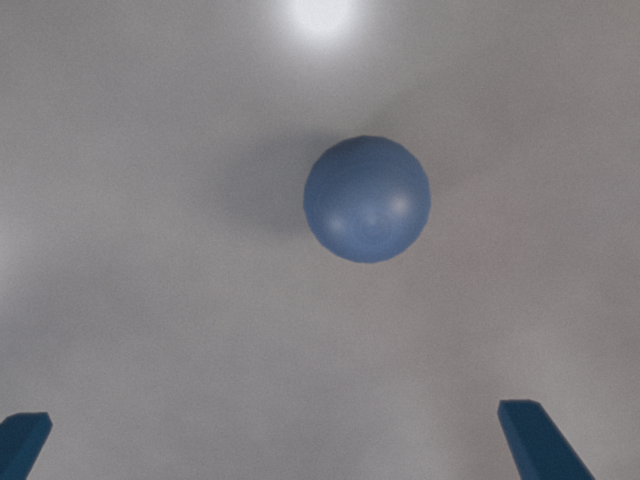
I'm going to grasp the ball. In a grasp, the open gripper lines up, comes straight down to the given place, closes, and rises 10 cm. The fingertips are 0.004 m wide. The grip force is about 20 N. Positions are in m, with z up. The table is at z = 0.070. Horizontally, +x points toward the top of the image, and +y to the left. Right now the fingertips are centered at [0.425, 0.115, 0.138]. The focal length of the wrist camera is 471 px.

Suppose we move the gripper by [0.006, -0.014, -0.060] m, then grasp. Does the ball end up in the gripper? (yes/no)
no

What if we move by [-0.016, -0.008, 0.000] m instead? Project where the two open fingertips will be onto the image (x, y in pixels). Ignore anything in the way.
[112, 470] and [524, 459]
